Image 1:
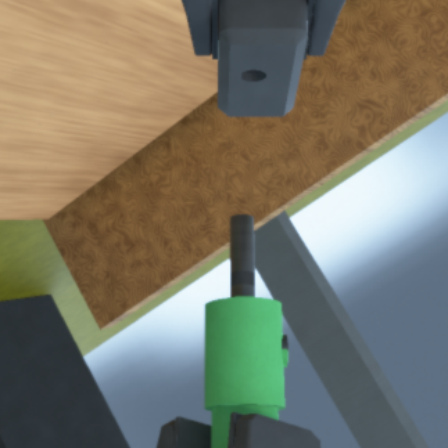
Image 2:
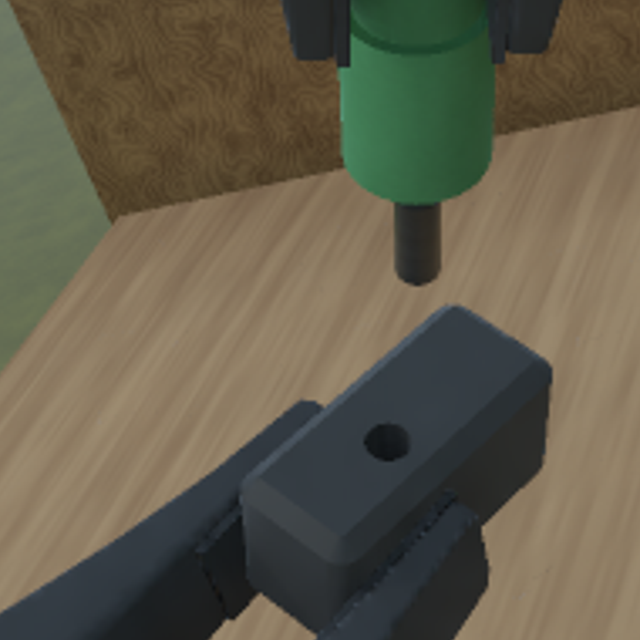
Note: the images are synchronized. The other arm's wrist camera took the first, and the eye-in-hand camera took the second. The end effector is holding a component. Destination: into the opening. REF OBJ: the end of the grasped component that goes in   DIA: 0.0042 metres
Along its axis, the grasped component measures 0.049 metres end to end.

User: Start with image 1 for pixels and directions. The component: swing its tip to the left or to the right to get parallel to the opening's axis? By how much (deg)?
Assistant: 0°
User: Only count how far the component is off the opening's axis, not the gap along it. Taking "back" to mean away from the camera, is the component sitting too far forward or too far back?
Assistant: too far back
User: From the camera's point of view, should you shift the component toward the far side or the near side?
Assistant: The near side
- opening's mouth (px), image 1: (253, 75)
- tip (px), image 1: (241, 217)
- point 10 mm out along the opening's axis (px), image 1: (253, 127)
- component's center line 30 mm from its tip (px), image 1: (244, 397)
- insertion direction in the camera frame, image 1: [0.00, -0.94, 0.33]
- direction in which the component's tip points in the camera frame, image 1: [-0.01, -0.94, 0.35]
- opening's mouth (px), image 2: (388, 442)
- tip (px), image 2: (417, 269)
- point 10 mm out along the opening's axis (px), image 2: (388, 378)
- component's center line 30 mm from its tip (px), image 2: (416, 16)
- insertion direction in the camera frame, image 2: [0.01, 0.63, 0.77]
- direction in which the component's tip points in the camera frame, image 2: [0.03, 0.62, 0.78]
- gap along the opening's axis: 26.1 mm
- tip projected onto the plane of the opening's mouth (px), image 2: (414, 446)
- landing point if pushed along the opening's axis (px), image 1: (240, 79)
